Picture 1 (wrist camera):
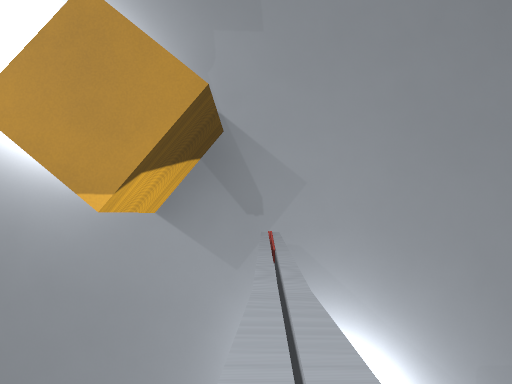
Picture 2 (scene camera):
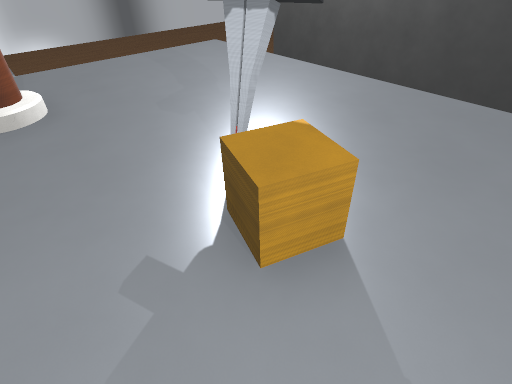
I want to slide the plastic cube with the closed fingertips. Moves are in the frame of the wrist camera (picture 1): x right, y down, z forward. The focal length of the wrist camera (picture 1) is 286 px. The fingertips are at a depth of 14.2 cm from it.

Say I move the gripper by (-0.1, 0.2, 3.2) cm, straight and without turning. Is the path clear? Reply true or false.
false

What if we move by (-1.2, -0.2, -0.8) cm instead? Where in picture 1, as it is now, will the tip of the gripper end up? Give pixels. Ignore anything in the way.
(245, 236)
